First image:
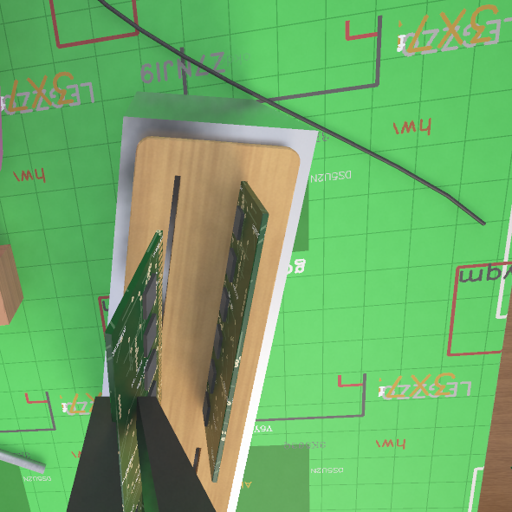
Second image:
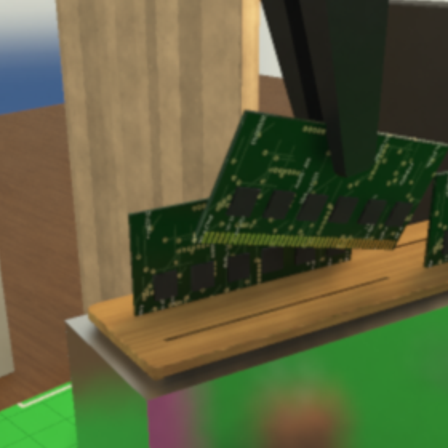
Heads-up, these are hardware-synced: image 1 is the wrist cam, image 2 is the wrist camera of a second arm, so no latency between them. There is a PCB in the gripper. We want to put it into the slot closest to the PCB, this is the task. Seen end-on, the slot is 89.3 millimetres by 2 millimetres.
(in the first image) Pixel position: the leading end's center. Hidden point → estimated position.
(159, 346)
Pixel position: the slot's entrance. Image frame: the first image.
(162, 301)
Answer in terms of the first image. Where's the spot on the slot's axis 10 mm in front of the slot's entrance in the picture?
(163, 315)
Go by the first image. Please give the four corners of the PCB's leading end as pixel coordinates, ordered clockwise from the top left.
(157, 236), (163, 236), (161, 427), (156, 426)
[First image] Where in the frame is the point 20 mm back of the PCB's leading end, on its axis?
(140, 395)
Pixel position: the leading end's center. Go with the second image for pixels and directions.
(303, 246)
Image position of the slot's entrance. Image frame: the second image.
(284, 306)
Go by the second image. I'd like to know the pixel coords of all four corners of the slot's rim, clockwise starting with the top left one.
(168, 337), (382, 277), (386, 279), (171, 340)
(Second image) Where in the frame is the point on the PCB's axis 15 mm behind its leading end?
(322, 204)
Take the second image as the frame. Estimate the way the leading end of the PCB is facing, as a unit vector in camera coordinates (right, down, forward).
[-0.34, 0.80, 0.50]
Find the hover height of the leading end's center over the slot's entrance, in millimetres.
20.1
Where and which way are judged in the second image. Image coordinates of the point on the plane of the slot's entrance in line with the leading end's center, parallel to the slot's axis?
(300, 303)
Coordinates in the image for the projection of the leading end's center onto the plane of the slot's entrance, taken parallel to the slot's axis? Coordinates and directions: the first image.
(159, 316)
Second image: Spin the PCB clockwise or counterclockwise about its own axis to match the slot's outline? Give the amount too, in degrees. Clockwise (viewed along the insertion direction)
4° clockwise
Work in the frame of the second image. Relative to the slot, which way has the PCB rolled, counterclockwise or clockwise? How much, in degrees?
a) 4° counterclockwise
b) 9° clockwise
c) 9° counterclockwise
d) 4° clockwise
a
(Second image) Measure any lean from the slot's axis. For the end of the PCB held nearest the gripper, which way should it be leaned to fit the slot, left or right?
left
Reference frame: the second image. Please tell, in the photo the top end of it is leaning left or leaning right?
right
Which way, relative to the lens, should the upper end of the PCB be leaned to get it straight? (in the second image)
Away from the lens
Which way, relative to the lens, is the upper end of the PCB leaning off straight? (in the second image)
Toward the lens
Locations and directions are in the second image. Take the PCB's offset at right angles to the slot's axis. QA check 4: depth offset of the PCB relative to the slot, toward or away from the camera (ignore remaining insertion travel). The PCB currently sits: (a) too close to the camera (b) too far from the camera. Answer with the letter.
b
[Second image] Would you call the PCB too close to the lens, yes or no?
No
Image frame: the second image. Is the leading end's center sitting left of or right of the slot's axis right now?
right
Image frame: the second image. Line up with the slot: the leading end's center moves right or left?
left
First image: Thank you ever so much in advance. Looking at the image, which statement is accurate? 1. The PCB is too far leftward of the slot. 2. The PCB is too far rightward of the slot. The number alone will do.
1
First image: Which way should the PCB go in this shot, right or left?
It should go right.
